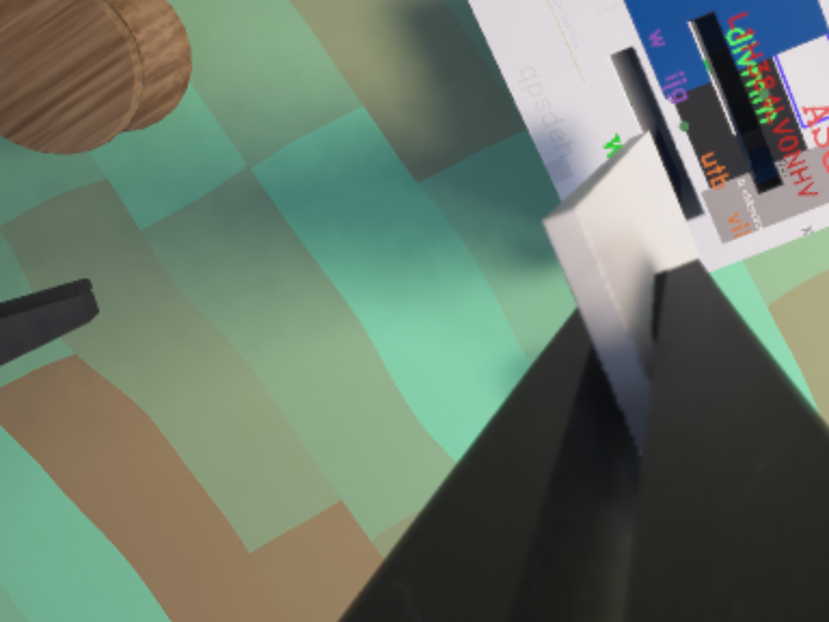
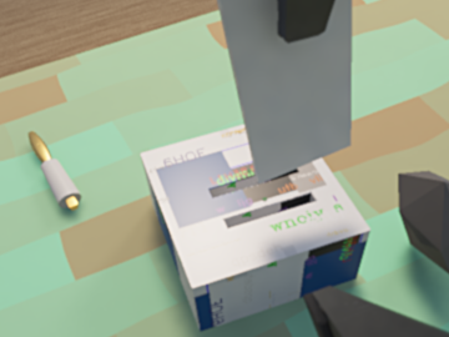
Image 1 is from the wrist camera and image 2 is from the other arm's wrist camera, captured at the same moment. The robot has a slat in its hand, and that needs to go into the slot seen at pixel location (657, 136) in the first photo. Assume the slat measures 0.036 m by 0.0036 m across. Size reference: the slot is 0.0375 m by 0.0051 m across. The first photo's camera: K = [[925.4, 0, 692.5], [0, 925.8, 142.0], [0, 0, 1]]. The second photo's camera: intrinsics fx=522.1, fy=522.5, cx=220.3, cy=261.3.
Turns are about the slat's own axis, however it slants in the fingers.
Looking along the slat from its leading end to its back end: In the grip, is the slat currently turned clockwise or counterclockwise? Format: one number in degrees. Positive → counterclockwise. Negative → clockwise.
0
